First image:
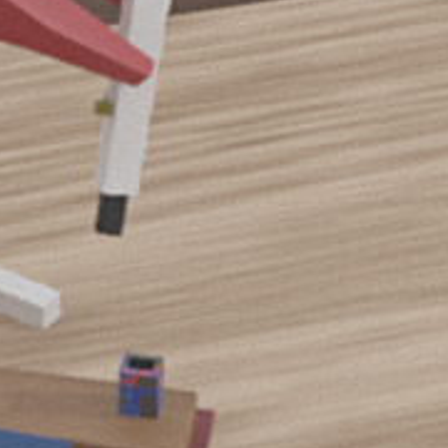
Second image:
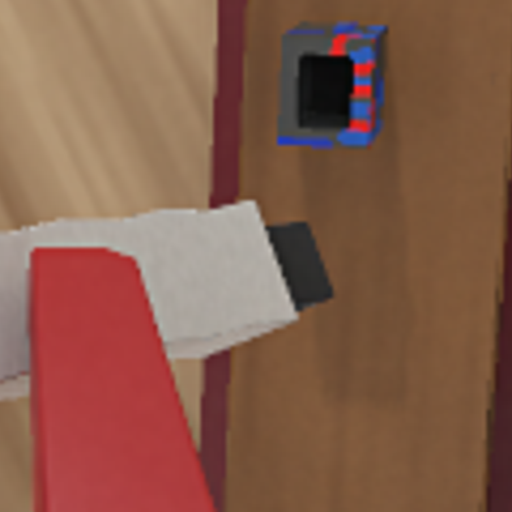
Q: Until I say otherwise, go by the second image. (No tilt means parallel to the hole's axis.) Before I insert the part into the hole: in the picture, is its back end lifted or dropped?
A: Lifted
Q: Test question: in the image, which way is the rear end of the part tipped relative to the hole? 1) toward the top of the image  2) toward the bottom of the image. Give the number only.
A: 1
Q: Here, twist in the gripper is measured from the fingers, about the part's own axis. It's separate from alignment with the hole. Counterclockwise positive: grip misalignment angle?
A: +23°
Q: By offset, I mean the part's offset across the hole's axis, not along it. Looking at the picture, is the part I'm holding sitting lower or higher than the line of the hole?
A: lower
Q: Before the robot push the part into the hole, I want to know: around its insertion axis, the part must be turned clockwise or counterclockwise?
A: Clockwise
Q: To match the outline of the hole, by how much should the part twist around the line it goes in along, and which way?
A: Clockwise, 27°.
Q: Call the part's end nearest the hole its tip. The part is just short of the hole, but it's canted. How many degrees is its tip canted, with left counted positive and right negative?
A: -19°
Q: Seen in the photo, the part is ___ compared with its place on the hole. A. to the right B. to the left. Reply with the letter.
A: A
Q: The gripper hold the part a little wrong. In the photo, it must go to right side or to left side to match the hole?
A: Left side
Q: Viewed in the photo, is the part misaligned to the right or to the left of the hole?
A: Right
